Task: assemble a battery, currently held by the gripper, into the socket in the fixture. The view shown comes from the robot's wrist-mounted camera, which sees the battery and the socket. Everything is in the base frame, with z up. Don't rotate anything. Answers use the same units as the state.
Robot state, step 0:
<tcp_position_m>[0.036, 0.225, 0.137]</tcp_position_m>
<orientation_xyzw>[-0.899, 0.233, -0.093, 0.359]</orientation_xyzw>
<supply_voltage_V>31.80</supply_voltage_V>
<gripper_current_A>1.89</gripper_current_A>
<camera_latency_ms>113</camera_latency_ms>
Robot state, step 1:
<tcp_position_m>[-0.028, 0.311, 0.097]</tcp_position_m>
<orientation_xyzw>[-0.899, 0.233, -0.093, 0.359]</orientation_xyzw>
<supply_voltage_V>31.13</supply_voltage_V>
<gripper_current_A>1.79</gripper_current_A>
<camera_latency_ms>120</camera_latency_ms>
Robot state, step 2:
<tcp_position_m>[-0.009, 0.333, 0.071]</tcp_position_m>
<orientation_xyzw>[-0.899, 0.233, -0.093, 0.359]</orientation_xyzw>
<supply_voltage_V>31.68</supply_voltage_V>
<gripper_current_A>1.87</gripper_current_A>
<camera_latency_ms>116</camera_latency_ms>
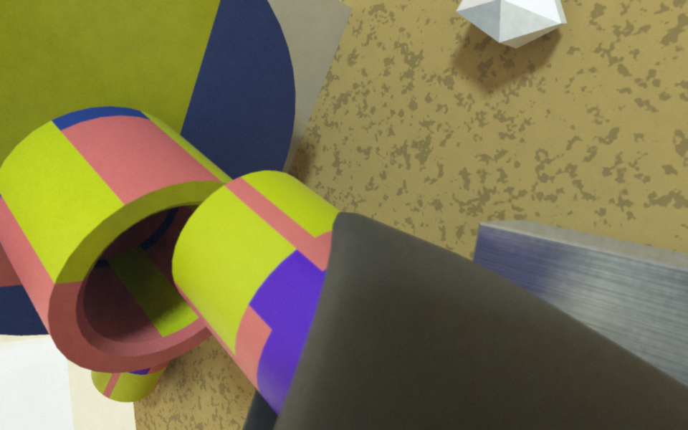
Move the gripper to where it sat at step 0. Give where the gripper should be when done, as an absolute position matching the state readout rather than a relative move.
[0.036, 0.225, 0.137]
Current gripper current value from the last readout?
1.87 A
